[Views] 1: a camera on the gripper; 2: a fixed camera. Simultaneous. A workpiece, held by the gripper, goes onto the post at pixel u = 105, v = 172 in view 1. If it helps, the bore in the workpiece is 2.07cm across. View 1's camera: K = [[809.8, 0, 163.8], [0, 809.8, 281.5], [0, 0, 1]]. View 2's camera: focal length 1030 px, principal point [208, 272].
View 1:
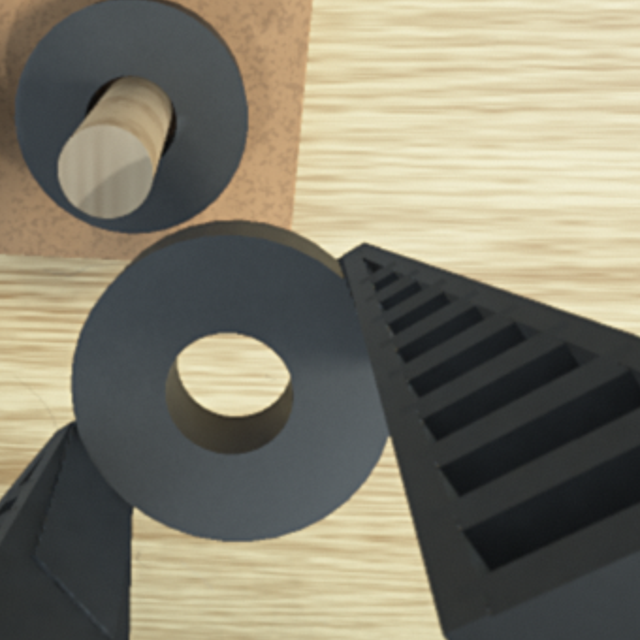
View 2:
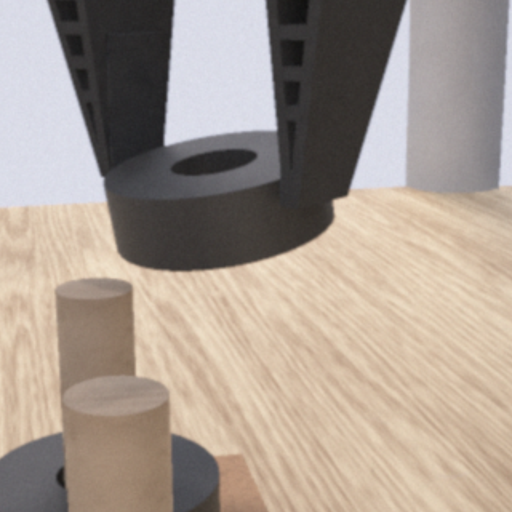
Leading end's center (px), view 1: [234, 362]
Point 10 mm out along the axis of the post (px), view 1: [97, 188]
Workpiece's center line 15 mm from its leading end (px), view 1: [229, 391]
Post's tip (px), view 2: [94, 288]
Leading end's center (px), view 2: [225, 229]
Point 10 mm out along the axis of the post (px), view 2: [91, 242]
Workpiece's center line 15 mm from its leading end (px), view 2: [215, 169]
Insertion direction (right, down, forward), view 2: [0.01, 0.96, 0.26]
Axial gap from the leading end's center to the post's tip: 5.7 mm
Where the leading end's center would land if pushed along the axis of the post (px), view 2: [225, 252]
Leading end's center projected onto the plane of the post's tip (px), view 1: [233, 348]

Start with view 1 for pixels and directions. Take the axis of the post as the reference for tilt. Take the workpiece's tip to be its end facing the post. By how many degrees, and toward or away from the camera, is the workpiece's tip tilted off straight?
9 degrees, away from the camera.

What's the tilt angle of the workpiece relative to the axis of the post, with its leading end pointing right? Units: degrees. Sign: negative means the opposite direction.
5

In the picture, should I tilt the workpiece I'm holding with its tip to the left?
Yes

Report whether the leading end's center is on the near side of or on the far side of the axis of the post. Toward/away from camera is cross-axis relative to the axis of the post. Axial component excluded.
Far side

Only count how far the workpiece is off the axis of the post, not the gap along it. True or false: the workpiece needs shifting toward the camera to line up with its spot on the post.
True

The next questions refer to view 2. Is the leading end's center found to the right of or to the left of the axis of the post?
Right

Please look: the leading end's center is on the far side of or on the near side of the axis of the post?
Far side

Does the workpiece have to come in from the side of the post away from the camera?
Yes
